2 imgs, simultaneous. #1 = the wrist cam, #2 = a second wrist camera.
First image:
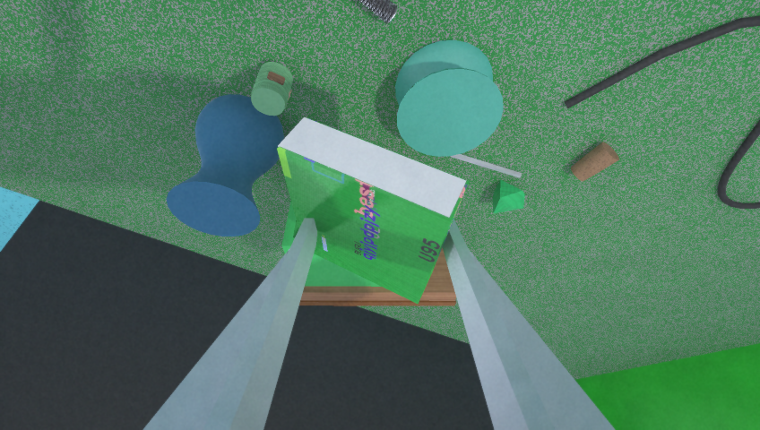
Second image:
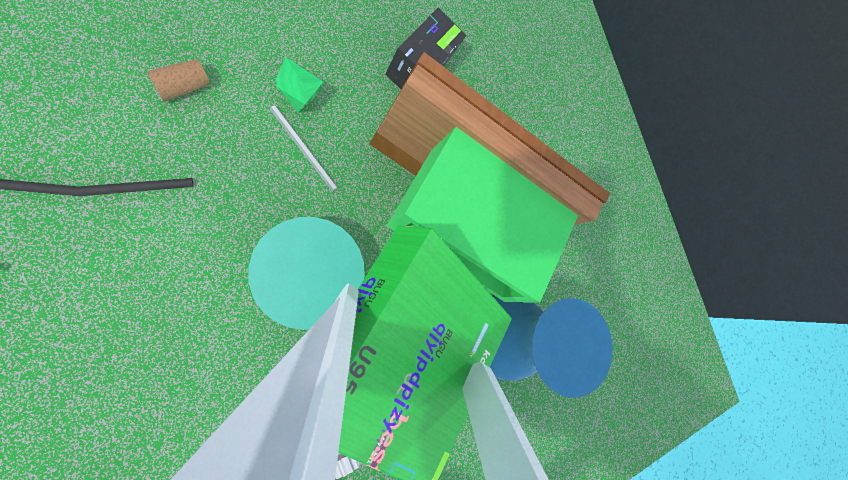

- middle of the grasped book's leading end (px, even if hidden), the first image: (367, 261)
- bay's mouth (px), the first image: (351, 222)
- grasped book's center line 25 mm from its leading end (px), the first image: (368, 239)
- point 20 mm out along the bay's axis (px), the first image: (349, 203)
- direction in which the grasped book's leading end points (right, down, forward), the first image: [-0.04, 0.55, 0.84]
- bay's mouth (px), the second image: (460, 262)
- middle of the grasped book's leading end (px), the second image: (459, 274)
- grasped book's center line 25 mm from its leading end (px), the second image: (433, 323)
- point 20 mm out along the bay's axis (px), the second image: (443, 294)
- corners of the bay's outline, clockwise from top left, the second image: (398, 230), (411, 222), (524, 296), (501, 296)
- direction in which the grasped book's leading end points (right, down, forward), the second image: [0.48, -0.80, 0.36]
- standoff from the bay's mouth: 16.6 mm
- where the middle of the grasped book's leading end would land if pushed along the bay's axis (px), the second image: (475, 242)
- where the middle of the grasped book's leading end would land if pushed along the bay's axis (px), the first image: (367, 275)

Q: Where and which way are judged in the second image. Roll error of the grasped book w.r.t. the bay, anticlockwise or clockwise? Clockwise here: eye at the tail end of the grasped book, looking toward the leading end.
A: clockwise

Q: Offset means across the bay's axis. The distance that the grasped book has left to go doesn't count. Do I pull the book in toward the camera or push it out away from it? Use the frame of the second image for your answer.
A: Push it out away from the camera, 41.0 mm.

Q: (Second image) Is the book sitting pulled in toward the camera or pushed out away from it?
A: Pulled in toward the camera, 41.0 mm.

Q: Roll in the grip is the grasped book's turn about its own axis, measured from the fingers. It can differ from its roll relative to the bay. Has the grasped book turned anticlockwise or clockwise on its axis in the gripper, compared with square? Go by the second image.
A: clockwise

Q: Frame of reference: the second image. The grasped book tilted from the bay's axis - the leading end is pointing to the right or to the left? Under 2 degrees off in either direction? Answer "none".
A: none

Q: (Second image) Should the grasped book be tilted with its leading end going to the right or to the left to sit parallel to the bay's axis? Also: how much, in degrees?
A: 1 degree left

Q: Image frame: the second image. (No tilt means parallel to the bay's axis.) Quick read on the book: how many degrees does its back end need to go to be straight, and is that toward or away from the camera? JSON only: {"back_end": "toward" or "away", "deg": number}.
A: {"back_end": "away", "deg": 5}

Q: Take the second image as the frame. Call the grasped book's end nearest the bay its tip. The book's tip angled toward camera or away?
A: away

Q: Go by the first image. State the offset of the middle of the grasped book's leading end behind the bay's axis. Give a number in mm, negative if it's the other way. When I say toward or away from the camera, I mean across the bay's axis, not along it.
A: -40.3

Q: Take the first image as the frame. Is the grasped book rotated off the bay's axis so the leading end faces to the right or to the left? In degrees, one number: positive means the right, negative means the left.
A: -2

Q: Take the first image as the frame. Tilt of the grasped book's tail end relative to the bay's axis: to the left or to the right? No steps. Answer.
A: right
